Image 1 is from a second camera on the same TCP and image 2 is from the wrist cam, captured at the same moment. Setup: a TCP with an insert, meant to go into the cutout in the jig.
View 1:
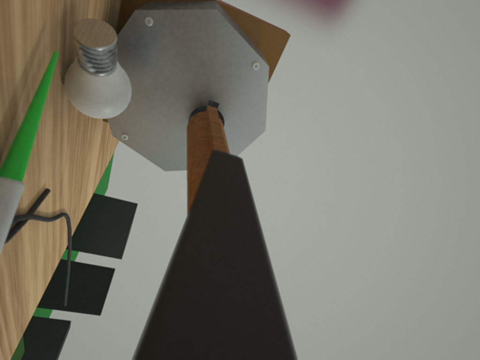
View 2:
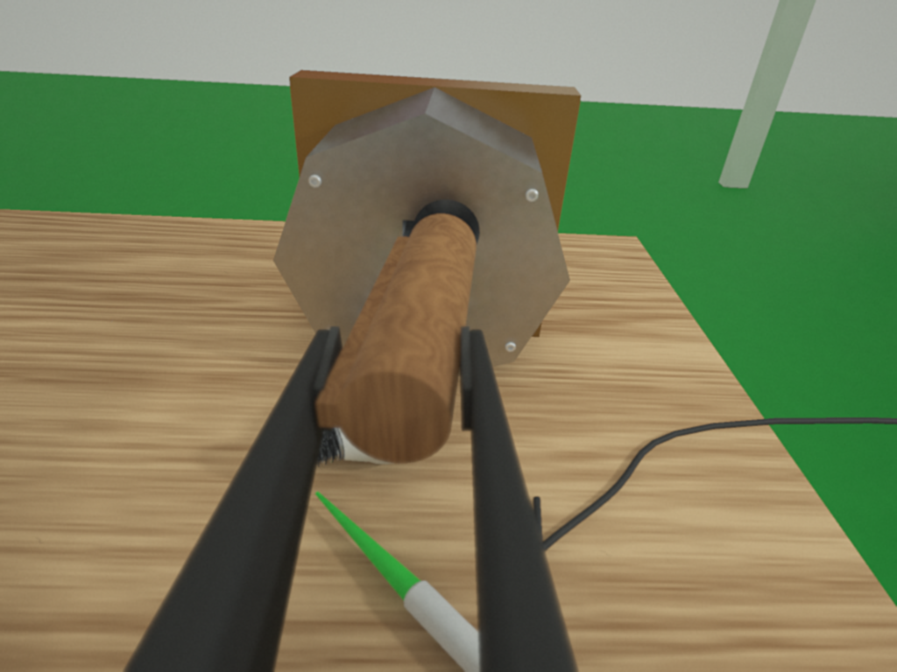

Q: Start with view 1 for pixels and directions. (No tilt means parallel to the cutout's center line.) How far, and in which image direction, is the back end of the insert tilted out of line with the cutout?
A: 4° to the right

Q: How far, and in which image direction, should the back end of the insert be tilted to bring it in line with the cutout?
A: 4° to the left

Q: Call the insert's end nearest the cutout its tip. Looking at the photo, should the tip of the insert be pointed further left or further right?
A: It should be pointed further right.

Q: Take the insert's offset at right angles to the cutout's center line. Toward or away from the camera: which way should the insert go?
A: Away from the camera

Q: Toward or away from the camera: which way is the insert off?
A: Toward the camera

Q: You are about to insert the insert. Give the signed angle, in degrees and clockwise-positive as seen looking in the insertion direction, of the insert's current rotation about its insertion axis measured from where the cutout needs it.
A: -3°

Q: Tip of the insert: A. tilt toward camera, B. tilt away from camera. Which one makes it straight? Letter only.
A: A

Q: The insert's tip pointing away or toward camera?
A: away

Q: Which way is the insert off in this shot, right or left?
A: It's off to the left.

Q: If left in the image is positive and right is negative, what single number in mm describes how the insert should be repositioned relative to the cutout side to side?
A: -0.6 mm

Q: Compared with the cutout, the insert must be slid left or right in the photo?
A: Right
